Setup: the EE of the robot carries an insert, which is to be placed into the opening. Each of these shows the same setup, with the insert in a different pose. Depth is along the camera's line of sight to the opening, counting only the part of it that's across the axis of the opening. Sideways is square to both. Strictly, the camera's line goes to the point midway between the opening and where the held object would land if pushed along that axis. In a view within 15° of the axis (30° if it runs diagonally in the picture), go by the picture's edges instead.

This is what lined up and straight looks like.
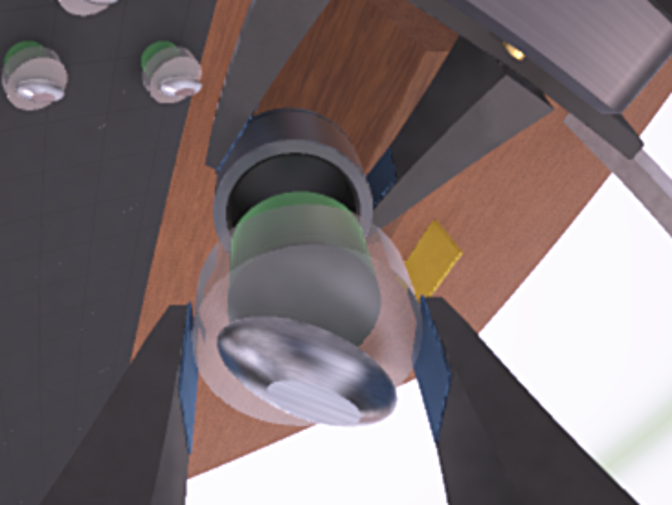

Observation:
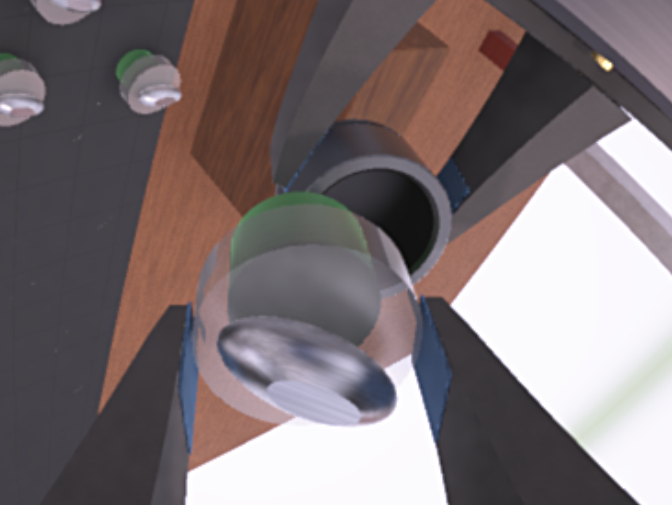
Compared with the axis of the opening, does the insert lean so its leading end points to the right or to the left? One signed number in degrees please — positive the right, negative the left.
+5
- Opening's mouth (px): (372, 233)

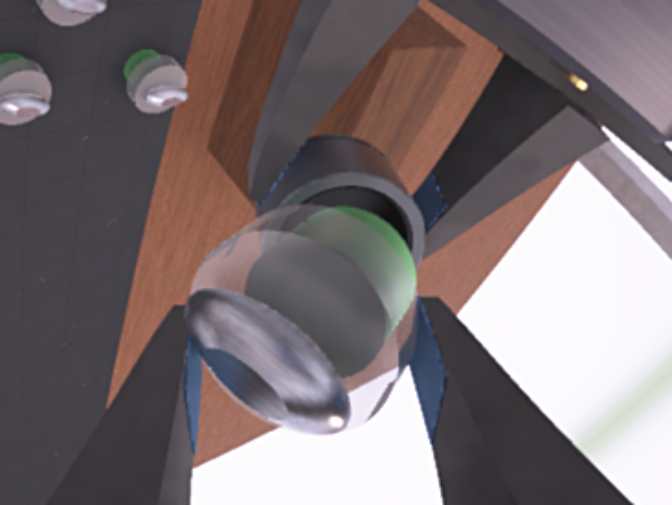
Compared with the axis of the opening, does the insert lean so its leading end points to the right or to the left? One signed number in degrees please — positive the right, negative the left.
+28
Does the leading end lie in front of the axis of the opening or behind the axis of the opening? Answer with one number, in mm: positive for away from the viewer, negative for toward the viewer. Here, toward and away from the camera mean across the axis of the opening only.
-0.3
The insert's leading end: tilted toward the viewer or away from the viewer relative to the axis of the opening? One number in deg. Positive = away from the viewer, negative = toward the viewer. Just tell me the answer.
+19
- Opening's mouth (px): (345, 249)

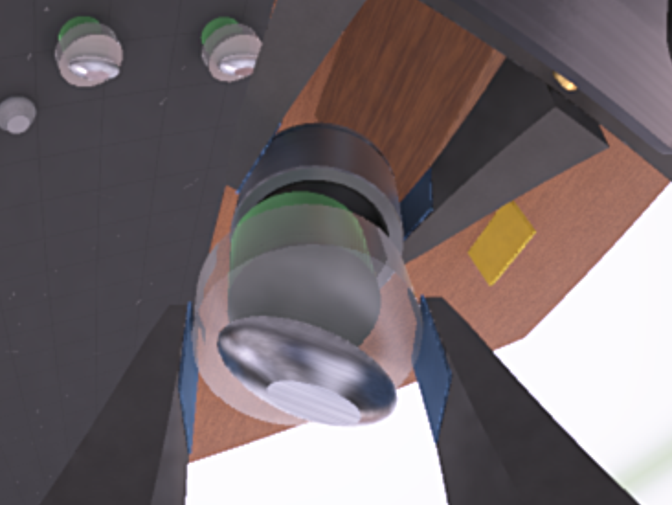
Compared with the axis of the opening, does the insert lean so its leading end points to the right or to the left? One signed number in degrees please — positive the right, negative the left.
-7
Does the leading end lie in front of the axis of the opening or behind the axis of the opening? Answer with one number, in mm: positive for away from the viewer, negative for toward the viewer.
+0.4
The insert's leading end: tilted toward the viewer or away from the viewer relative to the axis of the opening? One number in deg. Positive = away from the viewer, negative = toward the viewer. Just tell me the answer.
+3
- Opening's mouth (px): (316, 244)

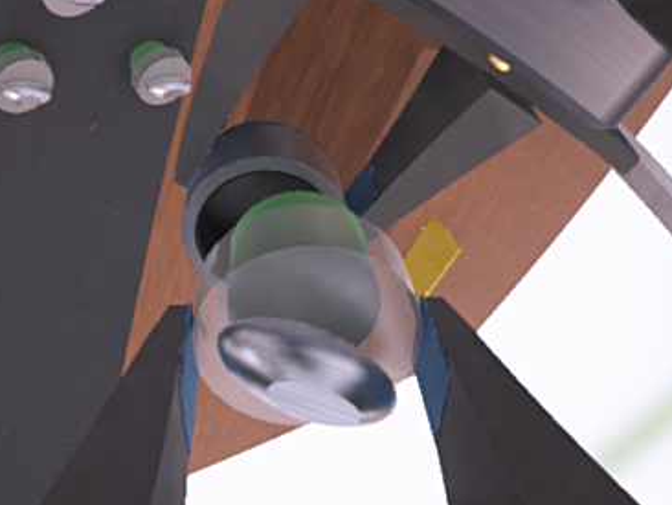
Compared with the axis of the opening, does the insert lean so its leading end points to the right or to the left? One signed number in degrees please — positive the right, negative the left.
0
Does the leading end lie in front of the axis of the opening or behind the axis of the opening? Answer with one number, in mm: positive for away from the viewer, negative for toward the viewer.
0.0
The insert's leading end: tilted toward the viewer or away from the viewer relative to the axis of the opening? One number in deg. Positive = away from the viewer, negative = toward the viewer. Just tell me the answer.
0
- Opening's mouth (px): (266, 235)

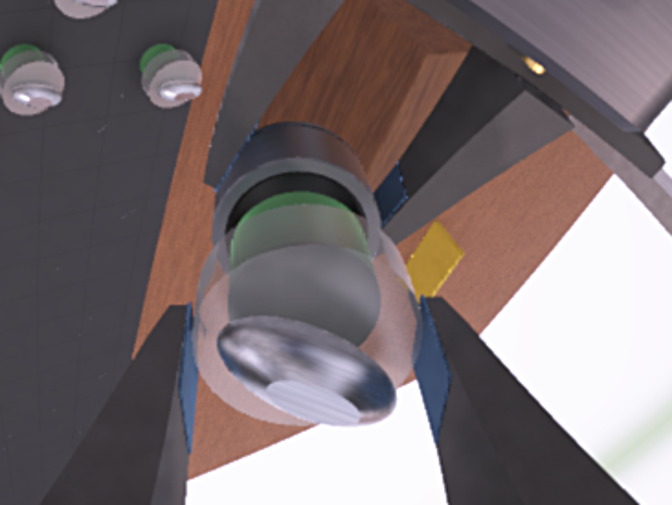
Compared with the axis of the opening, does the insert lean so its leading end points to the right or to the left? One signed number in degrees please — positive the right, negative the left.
0
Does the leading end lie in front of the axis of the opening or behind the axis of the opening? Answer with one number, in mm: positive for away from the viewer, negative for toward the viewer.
0.0
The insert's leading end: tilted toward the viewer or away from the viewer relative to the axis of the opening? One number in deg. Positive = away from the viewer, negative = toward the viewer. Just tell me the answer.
0
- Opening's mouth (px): (297, 236)
